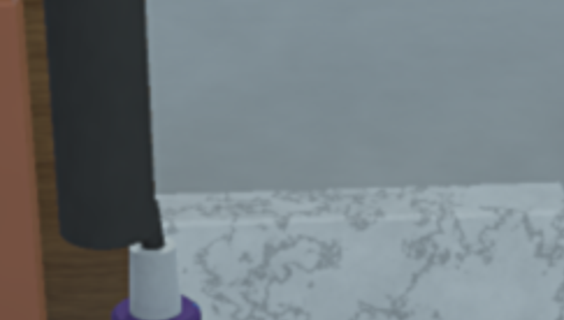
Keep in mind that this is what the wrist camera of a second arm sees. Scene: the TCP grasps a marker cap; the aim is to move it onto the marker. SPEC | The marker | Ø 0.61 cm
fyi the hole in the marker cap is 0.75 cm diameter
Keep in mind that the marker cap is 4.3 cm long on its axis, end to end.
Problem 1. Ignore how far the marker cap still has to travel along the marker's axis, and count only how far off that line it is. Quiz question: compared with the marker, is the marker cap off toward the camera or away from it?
Toward it
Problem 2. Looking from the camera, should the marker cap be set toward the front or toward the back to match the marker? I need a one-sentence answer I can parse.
It should be set toward the back.
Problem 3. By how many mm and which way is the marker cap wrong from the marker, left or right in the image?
5.0 mm left
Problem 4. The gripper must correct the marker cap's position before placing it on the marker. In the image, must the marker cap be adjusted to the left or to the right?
To the right
